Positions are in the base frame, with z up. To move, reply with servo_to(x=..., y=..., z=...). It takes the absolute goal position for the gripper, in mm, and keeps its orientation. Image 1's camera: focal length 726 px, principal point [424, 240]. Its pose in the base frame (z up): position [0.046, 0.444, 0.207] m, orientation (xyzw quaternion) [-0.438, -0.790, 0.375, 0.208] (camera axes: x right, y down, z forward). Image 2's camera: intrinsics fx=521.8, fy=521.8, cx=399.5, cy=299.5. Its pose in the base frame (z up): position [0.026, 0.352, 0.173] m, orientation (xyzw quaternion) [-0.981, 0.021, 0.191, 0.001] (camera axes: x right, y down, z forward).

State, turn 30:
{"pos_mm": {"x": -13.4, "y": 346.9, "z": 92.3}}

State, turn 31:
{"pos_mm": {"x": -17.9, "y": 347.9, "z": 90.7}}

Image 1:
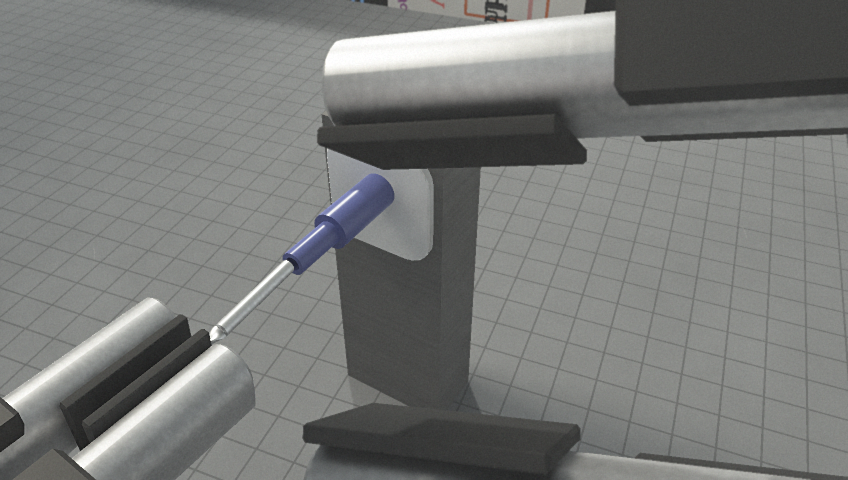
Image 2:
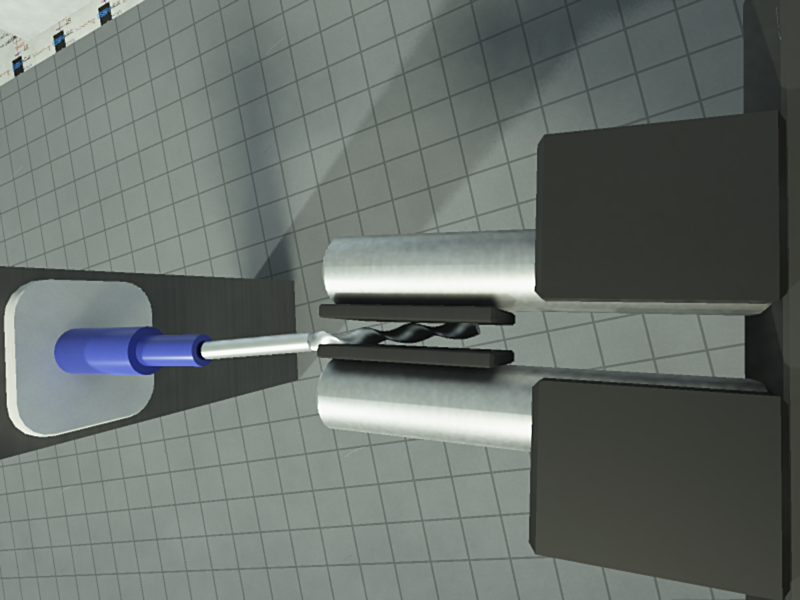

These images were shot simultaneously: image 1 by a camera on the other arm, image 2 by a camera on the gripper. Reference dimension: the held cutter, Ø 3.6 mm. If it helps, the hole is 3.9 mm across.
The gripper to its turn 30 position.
servo_to(x=-13.4, y=346.9, z=92.3)

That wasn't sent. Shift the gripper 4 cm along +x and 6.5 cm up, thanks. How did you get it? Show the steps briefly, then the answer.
Now at {"x": -17.9, "y": 347.9, "z": 90.7}
Move by {"x": 40.0, "y": 0.0, "z": 65.0}
x: -17.9 + 40.0 = 22.1
y: 347.9 + 0.0 = 347.9
z: 90.7 + 65.0 = 155.7
So: servo_to(x=22.1, y=347.9, z=155.7)
